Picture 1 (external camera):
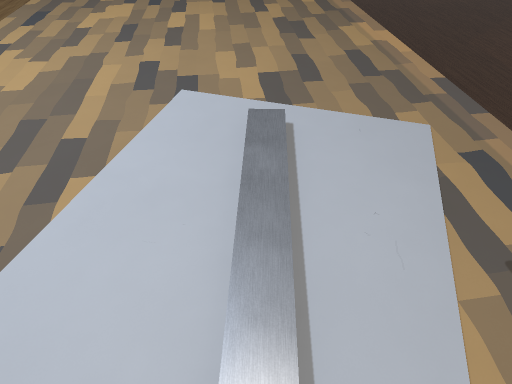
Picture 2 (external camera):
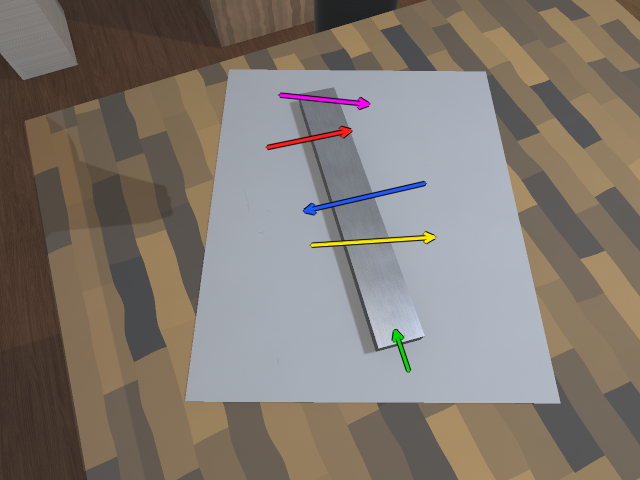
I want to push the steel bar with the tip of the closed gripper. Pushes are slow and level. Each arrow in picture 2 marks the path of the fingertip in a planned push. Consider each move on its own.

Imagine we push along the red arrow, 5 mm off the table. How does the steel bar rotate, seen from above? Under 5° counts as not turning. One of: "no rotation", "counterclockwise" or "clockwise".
clockwise

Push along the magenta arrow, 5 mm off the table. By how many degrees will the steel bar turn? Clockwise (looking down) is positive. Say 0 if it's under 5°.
26
